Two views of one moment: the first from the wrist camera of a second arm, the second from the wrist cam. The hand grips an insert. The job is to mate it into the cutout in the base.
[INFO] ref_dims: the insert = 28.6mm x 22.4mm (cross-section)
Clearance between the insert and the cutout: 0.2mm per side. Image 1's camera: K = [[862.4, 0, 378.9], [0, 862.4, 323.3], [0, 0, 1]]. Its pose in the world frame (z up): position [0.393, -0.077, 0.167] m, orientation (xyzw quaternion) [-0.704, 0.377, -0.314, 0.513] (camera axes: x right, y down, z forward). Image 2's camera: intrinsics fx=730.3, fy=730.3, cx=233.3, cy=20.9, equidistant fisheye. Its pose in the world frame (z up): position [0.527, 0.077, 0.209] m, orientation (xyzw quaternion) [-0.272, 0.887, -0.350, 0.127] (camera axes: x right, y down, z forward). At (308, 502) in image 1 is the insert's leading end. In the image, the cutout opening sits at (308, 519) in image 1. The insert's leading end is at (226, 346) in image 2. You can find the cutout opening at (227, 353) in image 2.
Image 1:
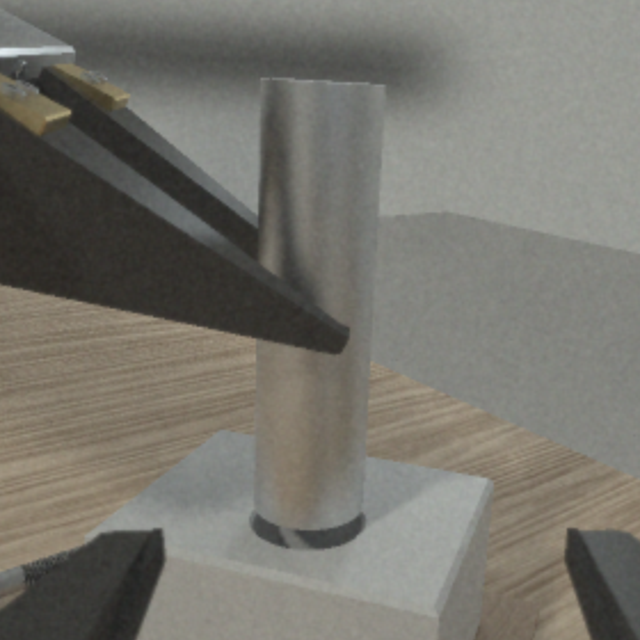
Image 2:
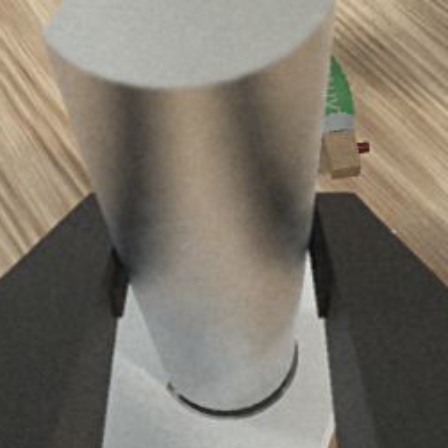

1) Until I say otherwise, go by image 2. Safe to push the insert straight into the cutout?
Yes. It's lined up and straight, so guide it straight in.
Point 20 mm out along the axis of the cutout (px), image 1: (310, 449)
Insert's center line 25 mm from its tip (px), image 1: (311, 414)
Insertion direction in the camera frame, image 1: [-0.06, 0.96, 0.28]
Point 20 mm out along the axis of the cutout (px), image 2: (222, 322)
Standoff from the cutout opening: 4.9 mm
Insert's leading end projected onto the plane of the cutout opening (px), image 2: (227, 353)
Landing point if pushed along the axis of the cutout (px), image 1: (307, 519)
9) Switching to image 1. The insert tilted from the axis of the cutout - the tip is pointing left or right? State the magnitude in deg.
0 degrees
